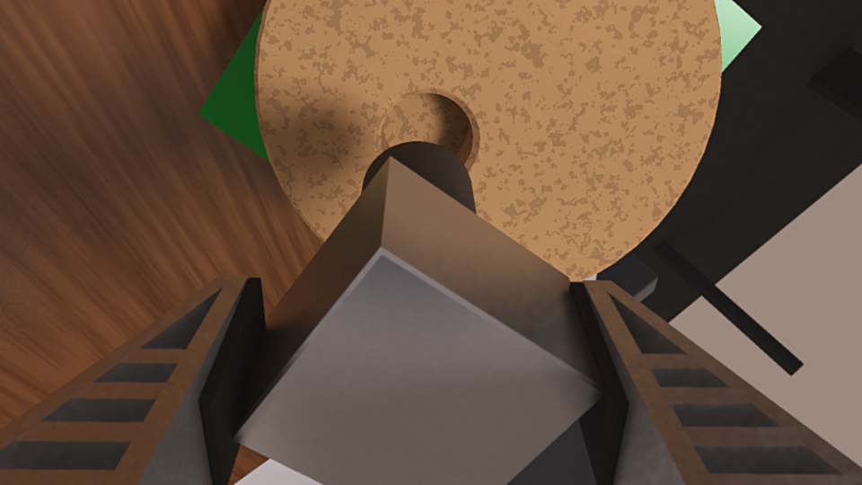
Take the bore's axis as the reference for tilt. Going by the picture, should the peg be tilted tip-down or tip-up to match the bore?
tip-down

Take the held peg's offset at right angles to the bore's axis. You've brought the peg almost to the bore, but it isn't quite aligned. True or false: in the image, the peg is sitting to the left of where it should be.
True

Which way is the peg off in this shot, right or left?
It's off to the left.
